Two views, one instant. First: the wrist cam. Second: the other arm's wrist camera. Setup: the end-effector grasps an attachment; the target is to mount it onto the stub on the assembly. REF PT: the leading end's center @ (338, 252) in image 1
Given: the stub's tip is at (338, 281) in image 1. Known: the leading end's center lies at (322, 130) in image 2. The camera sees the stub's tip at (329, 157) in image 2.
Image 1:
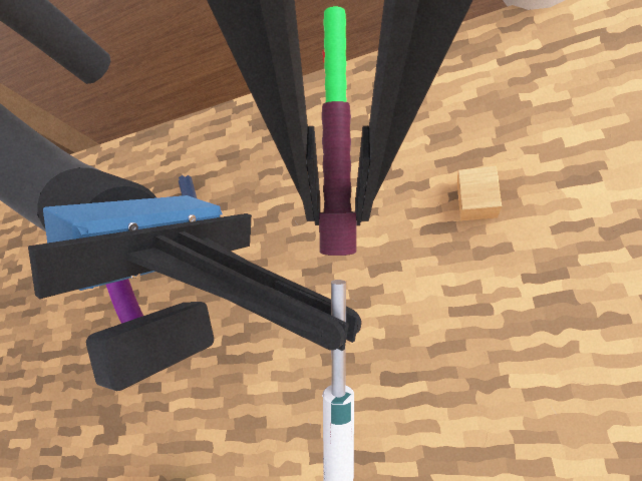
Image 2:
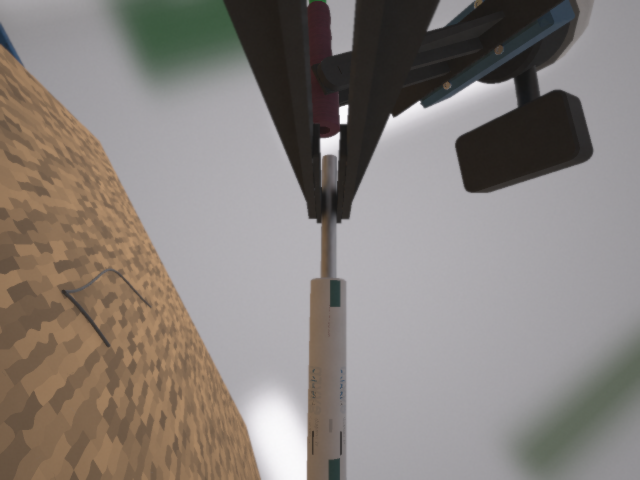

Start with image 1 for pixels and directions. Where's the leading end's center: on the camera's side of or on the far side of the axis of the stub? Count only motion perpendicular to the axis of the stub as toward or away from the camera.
Far side

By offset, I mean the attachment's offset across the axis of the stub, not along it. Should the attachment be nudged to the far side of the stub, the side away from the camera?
No

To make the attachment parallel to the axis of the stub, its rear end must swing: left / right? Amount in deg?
Right, 1 degree

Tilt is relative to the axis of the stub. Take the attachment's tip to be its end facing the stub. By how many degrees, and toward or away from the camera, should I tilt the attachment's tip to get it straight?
4 degrees, away from the camera.
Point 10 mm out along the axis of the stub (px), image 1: (338, 255)
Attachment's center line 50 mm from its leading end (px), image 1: (336, 112)
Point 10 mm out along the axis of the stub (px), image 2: (329, 134)
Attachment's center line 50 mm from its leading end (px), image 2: (318, 16)
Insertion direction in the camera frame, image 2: [-0.01, 0.98, -0.22]
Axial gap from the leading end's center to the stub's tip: 10.4 mm
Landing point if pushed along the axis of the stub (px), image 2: (322, 155)
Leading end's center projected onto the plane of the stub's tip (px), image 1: (338, 279)
